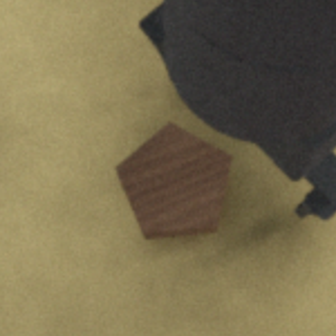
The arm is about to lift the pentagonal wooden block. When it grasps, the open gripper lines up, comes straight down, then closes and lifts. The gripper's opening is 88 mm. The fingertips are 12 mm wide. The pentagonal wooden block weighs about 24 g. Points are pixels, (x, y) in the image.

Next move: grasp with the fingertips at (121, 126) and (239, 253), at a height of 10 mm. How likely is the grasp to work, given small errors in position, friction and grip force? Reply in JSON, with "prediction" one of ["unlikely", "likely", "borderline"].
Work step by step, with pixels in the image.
Way in: clear.
The fingers overlap it by 8 mm from their tips.
Width at the pads: 55 mm
Once gripped, the pads press on it head-on.
Weight: about 24 g
Center of mass: (175, 184), 2 mm horizontally from the middle of where it's gripped
The pads can hold that.
Answer: {"prediction": "likely"}
